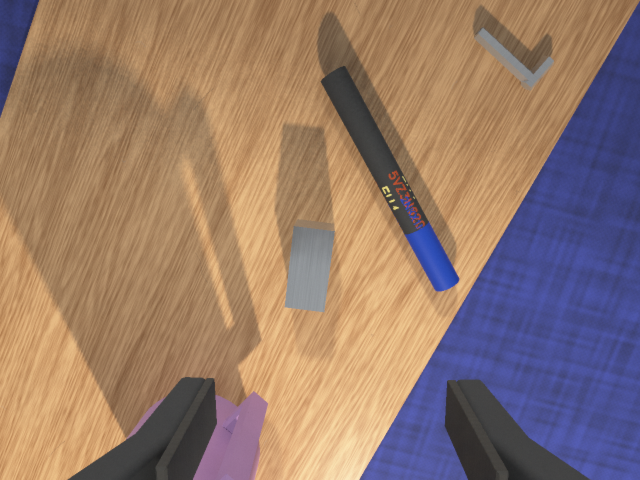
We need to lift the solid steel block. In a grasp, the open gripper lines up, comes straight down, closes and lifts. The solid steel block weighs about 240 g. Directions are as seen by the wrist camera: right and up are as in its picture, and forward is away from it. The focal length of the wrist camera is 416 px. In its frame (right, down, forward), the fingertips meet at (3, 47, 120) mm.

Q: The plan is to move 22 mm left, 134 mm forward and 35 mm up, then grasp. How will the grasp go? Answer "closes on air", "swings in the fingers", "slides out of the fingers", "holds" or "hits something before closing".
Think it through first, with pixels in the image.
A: Open fingertips: (235, 259) and (343, 259)
Their height above the table: 7 mm
Way in: clear.
The fingers overlap it by 22 mm from their tips.
Width at the pads: 22 mm
Once gripped, the pads press on it head-on.
Weight: about 240 g
Center of mass: (310, 263), 1 mm horizontally from the middle of where it's gripped
The pads can hold that.
Answer: holds

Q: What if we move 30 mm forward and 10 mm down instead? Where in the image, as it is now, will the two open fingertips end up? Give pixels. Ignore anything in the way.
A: (237, 396) and (420, 397)

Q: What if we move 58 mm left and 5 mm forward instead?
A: (28, 394) and (246, 396)

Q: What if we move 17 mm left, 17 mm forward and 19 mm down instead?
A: (177, 437) and (376, 439)

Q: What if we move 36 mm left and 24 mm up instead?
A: (92, 317) and (319, 318)

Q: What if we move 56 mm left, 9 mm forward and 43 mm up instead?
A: (45, 252) and (256, 252)

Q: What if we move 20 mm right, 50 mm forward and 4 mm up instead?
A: (295, 345) and (458, 345)

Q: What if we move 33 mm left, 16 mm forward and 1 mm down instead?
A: (128, 386) and (330, 388)
